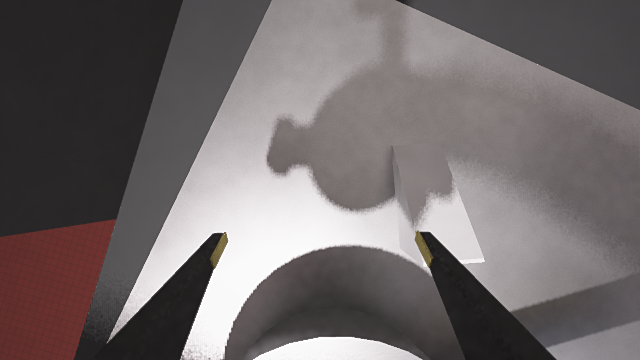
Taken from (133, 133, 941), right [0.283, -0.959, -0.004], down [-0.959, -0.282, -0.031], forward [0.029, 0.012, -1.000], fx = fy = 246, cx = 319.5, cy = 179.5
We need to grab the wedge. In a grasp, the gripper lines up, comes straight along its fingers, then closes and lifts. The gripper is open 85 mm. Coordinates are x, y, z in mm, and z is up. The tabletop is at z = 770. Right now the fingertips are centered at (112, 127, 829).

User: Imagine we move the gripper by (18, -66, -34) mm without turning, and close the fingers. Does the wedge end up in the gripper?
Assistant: Yes.
